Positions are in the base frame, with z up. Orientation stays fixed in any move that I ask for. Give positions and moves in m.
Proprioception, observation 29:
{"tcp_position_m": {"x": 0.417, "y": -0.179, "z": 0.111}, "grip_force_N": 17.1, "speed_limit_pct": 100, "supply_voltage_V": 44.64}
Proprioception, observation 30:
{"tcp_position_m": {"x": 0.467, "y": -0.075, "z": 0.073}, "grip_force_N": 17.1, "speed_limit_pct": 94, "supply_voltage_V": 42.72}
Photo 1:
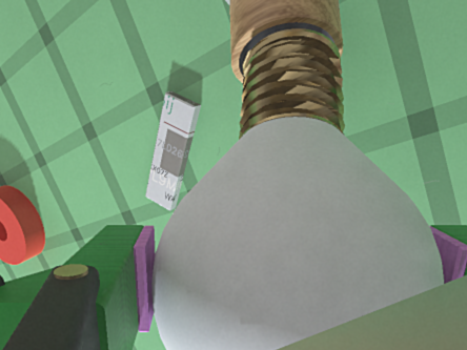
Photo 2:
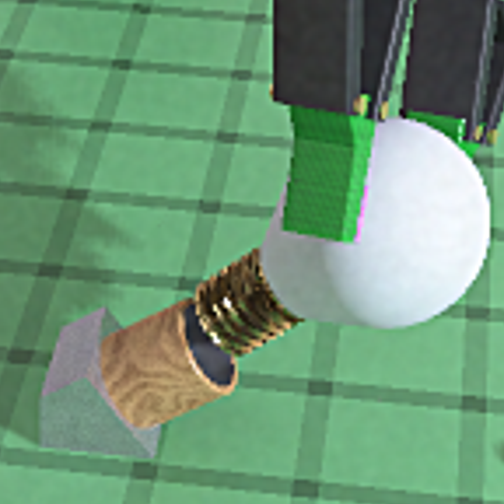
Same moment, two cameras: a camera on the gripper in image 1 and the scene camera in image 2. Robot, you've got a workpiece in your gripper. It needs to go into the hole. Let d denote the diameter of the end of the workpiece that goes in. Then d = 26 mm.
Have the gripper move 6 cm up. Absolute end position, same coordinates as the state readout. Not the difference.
{"x": 0.467, "y": -0.075, "z": 0.133}
